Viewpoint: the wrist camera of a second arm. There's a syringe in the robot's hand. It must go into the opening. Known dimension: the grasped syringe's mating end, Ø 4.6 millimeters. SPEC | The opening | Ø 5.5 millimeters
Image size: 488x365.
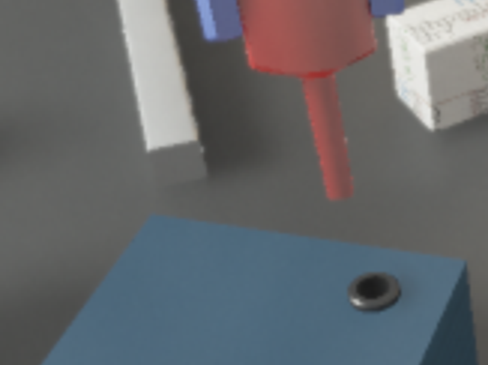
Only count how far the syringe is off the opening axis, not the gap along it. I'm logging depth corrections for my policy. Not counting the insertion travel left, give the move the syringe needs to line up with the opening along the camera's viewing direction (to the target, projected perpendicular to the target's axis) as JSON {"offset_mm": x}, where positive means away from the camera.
{"offset_mm": 2.6}
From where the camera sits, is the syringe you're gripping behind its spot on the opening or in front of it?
In front
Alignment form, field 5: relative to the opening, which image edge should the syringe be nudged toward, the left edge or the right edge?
Right edge
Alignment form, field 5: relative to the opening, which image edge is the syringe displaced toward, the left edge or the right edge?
Left edge
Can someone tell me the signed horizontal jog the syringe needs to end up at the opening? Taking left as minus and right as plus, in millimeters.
+2.2 mm
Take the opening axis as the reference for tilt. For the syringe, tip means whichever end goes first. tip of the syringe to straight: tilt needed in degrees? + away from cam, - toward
+17.0°
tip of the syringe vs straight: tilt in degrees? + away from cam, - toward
-17.0°
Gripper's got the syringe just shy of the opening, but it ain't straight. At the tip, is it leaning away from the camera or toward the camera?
Toward
